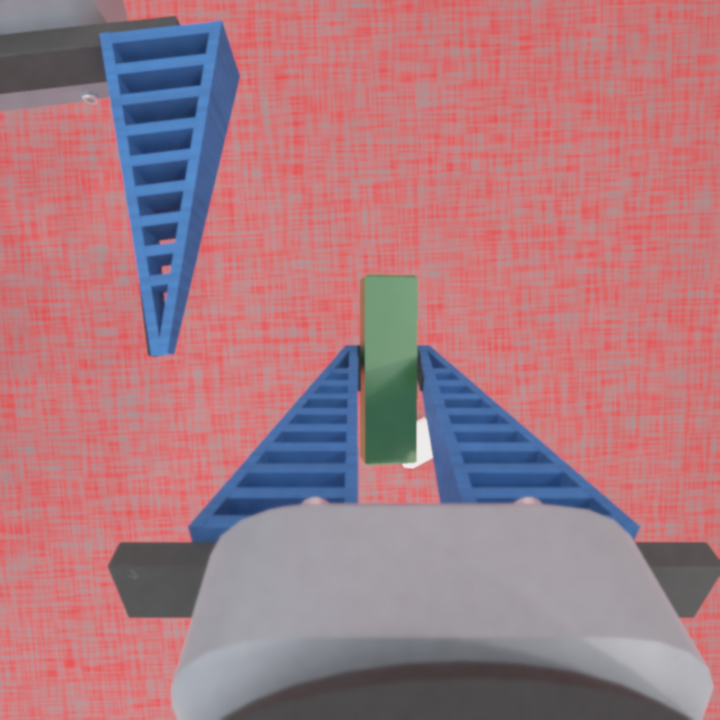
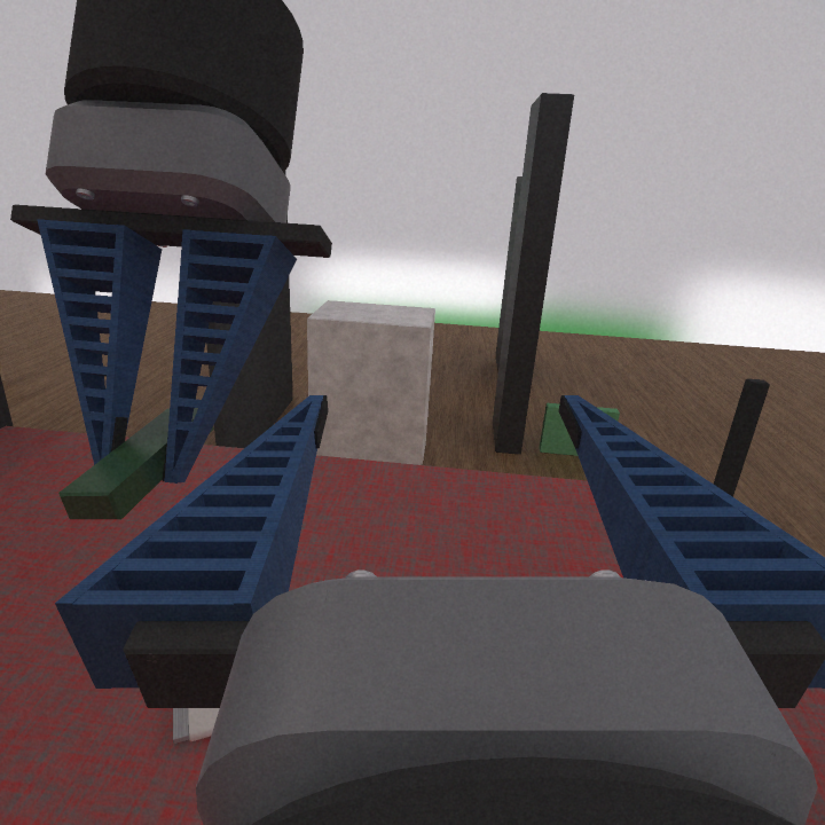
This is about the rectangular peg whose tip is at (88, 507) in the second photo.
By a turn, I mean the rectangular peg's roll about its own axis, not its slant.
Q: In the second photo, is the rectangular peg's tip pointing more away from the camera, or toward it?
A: toward
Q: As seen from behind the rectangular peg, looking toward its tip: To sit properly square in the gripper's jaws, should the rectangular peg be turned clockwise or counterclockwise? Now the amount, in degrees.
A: 9° counterclockwise
